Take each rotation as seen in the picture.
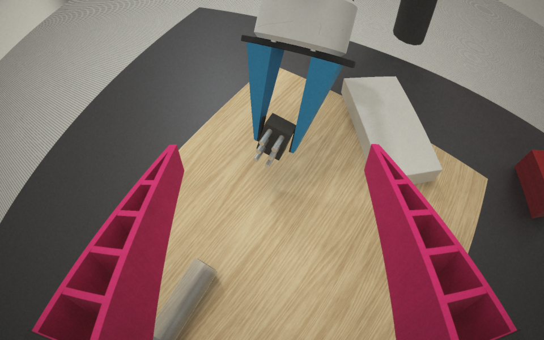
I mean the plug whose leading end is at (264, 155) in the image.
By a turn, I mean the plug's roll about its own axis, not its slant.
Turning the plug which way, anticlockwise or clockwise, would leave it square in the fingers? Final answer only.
anticlockwise
